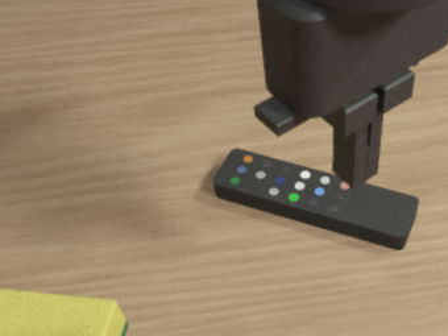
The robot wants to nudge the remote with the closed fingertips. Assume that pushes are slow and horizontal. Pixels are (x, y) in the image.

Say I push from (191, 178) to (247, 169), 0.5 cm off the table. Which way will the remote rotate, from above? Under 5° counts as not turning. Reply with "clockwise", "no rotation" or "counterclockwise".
clockwise
